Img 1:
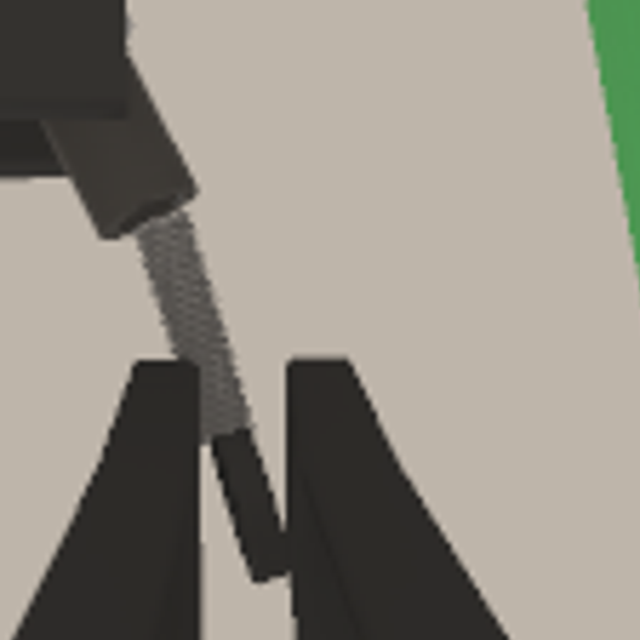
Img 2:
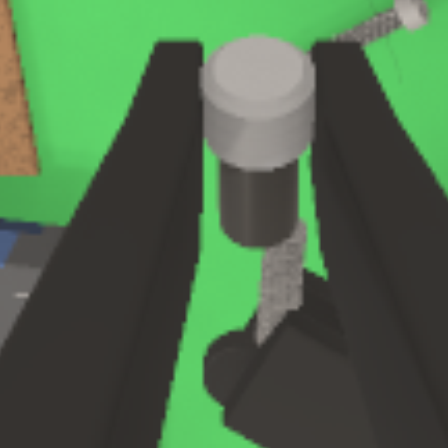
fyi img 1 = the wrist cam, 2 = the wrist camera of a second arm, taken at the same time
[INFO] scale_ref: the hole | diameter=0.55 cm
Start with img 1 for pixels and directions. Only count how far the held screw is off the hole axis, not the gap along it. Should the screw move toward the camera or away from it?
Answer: away
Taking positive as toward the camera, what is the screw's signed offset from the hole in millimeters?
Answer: +3 mm
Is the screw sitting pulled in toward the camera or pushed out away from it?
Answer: Pulled in toward the camera, 3 mm.
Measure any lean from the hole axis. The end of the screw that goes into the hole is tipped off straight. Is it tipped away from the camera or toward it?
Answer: toward
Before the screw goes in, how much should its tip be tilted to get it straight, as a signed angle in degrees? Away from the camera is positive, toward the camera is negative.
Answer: +2.7°
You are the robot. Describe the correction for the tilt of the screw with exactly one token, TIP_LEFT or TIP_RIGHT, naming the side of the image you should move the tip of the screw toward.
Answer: TIP_LEFT
